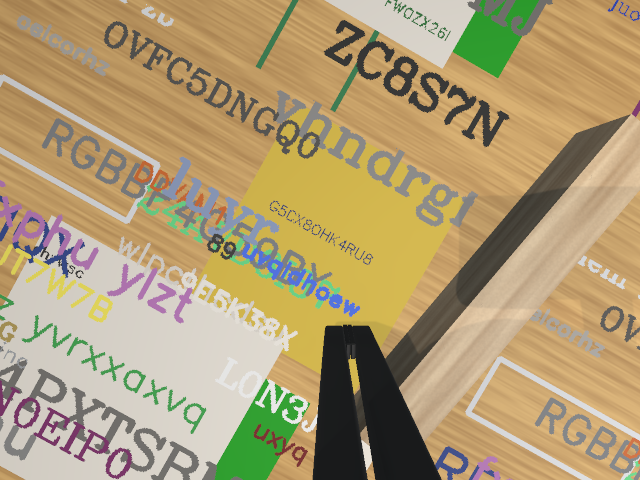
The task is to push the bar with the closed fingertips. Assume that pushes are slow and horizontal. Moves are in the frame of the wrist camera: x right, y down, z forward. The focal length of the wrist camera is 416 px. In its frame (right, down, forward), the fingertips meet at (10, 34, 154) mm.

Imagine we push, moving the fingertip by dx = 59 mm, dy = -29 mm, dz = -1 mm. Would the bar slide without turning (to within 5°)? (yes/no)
yes

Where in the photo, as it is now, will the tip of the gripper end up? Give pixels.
(507, 253)

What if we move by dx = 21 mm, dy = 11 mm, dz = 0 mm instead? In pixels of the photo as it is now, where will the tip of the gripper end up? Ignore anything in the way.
(404, 359)
